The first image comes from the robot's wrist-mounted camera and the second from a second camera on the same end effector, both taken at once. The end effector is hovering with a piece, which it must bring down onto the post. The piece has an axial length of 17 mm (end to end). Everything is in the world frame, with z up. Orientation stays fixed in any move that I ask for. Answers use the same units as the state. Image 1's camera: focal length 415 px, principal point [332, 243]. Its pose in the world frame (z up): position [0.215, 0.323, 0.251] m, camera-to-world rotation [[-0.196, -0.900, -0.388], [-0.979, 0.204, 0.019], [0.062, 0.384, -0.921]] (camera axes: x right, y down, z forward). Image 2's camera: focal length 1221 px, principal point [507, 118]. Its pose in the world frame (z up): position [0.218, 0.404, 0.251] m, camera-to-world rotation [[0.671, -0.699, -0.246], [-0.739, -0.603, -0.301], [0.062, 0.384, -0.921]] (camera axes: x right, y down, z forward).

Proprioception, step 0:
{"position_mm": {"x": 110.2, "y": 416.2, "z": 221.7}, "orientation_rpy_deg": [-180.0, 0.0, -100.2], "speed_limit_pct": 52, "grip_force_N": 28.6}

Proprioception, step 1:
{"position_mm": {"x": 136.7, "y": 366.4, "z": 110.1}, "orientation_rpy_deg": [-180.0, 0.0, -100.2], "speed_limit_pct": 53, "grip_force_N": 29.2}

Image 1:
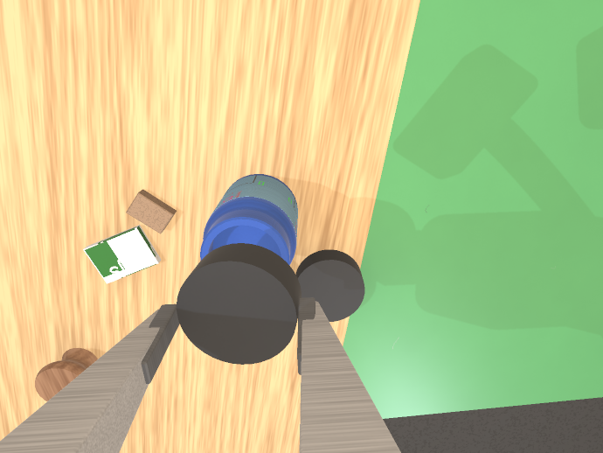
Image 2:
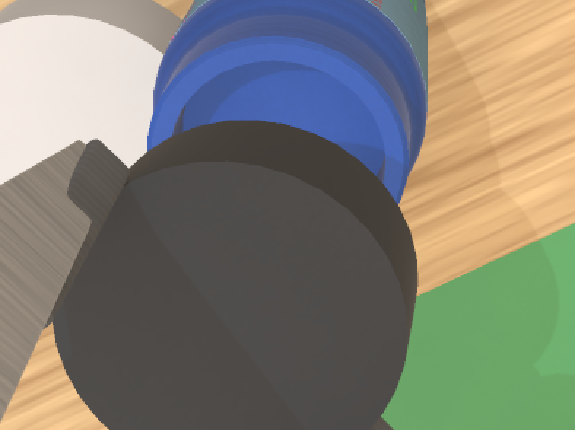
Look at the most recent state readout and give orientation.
[-180.0, 0.0, -100.2]
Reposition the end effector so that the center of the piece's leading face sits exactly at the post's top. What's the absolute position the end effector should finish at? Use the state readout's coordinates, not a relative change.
{"x": 140.9, "y": 369.6, "z": 83.9}
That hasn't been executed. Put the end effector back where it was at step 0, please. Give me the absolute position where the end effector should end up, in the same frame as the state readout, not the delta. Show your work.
Now at {"x": 136.7, "y": 366.4, "z": 110.1}
Move by {"x": -26.5, "y": 49.8, "z": 111.6}
x: 136.7 - 26.5 = 110.2
y: 366.4 + 49.8 = 416.2
z: 110.1 + 111.6 = 221.7
=> {"x": 110.2, "y": 416.2, "z": 221.7}
